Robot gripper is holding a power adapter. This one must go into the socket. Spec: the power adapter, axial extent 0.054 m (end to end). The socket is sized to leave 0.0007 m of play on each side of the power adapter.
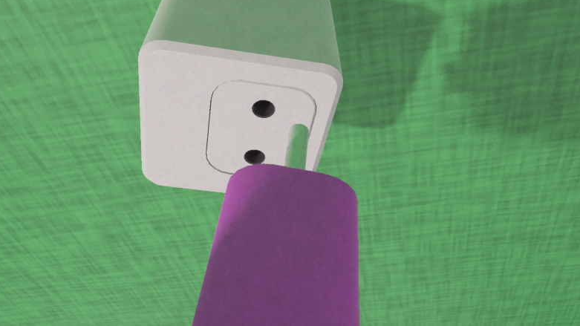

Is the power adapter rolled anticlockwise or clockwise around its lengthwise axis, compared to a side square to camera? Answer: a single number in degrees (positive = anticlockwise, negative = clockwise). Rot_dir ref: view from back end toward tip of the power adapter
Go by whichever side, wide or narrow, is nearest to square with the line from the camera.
-4.2
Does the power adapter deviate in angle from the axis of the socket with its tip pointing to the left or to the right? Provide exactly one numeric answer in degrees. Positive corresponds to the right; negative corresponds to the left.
5.9
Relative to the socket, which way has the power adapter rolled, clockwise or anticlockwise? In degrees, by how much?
1.3° anticlockwise
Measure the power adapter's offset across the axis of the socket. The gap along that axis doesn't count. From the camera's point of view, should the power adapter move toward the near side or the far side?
Toward the far side.
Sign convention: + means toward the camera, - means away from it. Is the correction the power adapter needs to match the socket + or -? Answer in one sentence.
The correction is -.
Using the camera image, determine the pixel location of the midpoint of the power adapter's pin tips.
[292, 158]
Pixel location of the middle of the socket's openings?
[258, 134]
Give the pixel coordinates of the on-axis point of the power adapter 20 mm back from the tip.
[283, 228]
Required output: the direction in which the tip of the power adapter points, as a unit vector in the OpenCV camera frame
[0.10, -0.66, 0.74]
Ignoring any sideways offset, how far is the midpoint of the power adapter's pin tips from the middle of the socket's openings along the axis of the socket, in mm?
22 mm
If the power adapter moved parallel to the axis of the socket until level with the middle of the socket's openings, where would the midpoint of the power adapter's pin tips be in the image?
[291, 100]
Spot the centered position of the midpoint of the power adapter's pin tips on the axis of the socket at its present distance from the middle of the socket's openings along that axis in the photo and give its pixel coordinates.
[255, 192]
